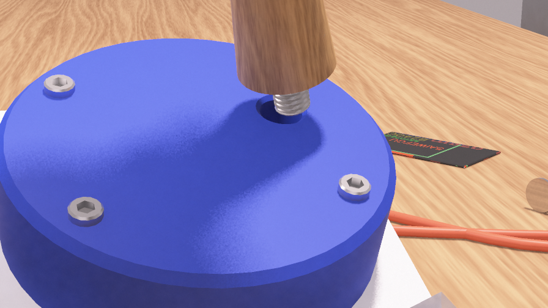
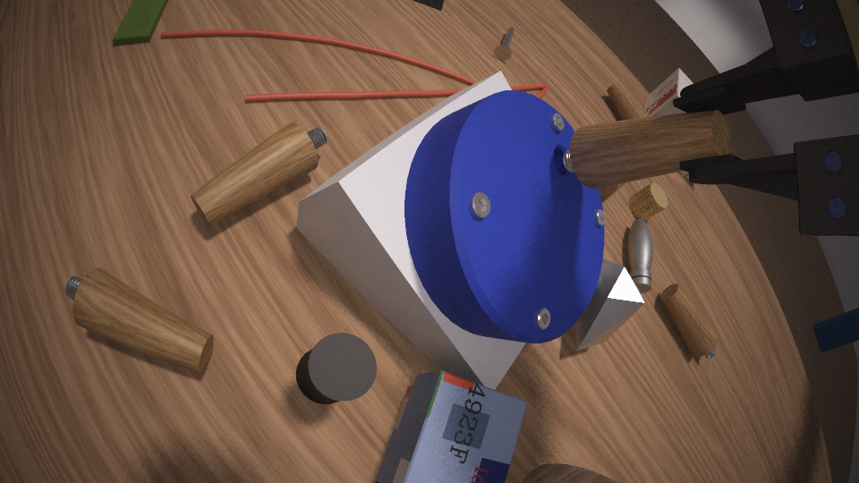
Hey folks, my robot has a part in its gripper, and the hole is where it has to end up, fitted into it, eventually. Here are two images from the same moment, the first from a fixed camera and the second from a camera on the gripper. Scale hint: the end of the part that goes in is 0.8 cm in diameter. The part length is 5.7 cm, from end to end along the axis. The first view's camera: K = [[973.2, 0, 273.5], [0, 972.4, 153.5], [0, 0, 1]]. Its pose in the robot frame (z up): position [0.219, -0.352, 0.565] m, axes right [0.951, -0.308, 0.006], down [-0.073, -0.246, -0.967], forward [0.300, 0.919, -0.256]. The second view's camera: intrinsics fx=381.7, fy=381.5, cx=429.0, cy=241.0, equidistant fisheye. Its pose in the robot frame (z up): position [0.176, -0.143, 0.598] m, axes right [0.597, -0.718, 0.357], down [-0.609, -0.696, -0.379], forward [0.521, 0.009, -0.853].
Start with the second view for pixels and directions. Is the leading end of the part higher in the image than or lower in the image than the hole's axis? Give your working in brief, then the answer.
Tip at (570,161), hole at (562,160)
Gap along the axis ≈ 1.7 mm
Pushed straight in, it lands at (566,161)
Its miss has a component of 2.3 px down in the image
Scale that way ≈ 2.89 px/mm
Offset = 2.3 / 2.89 = 0.8 mm
=> Lower
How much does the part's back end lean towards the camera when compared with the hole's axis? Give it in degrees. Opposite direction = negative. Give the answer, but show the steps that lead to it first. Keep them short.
If it were straight, the part would be seen about 61° from end-on
It's seen about 46° from end-on
Its back end leans 61 - 46 = 15° towards the camera, so its tip points away from the camera
=> 15
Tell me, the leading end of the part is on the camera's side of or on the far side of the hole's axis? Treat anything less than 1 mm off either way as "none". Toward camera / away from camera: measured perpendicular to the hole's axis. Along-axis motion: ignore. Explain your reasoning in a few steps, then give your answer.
The second view: tip at (570,161), hole at (562,160)
The first view: tip at (292,106), hole at (281,108)
Let g be the gap along the axis, d the offset away from the second view's camera, and s the offset downward in the second view
s ≈ 0.8 mm
In the second view it looks 2.6 mm out along the axis: 0.87 g + 0.5 d = 2.6
In the first view it looks 2.3 mm across the axis (right is positive): 1.0 d + 0.01 s = 2.3
Solving: g = 1.7 mm, d = 2.3 mm
=> Far side
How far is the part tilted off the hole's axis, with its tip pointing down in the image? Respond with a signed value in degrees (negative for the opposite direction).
-2
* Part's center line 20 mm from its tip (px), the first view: (280,26)
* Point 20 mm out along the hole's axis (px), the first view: (294,29)
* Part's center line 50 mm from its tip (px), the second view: (699,139)
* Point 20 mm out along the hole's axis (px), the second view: (614,148)
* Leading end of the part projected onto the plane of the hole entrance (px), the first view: (291,112)
